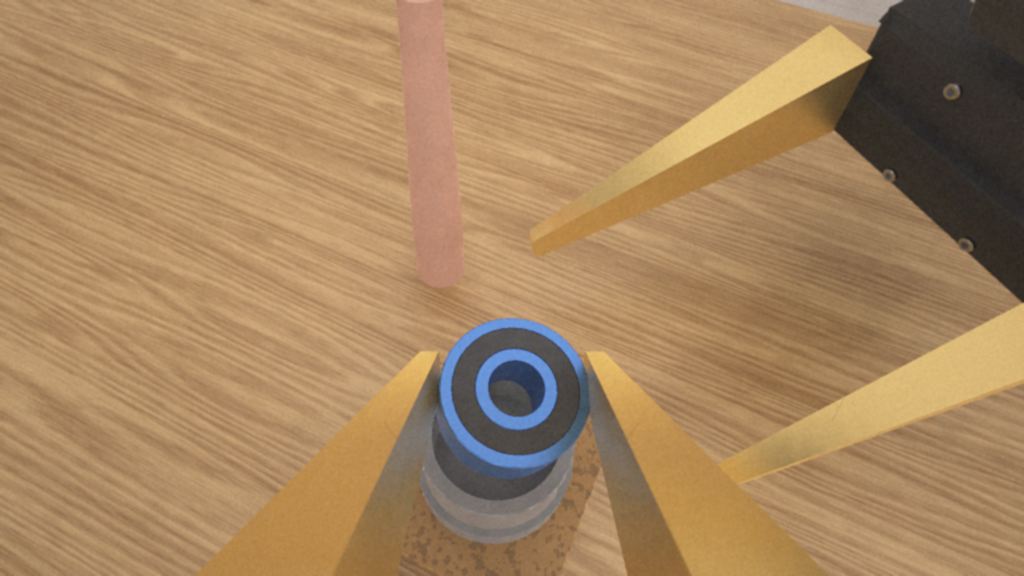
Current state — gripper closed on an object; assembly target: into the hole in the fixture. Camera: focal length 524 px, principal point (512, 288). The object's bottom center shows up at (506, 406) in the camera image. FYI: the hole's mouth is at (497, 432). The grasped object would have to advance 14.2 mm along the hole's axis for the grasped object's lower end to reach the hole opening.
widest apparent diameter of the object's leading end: 139 px
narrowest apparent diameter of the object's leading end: 133 px
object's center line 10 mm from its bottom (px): (512, 395)
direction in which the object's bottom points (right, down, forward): [-0.16, 0.46, 0.87]
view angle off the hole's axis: 19.6°
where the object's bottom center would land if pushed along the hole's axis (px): (503, 425)
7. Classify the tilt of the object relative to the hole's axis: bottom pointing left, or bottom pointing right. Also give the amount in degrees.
6.7° left
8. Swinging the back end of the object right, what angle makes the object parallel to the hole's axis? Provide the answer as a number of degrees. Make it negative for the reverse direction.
-6.7
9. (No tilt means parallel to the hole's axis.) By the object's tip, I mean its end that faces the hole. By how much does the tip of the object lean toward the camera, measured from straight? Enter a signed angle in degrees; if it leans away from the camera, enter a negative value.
-6.6°
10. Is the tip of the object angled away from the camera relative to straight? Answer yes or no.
yes
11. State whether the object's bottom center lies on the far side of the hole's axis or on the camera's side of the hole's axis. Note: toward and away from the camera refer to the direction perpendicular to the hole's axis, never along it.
far side
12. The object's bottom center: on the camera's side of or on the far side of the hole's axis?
far side
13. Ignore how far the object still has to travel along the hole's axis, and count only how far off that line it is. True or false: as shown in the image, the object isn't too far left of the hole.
True
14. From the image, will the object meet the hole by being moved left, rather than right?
Yes
